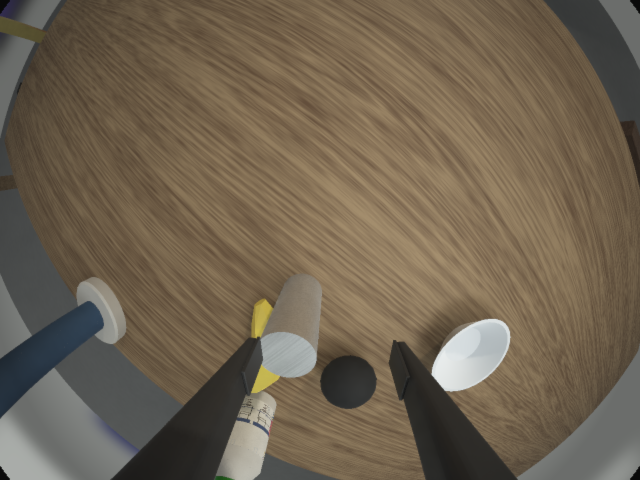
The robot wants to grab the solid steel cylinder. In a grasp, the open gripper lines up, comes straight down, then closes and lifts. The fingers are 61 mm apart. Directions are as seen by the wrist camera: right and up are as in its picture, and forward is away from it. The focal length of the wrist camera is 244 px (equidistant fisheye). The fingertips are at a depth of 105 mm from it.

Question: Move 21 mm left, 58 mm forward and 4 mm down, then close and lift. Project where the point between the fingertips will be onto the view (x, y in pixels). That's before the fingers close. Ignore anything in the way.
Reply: (293, 320)

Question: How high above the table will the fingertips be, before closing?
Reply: 41 mm

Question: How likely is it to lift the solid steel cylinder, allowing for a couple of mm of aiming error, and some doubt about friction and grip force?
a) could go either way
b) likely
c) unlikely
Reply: b
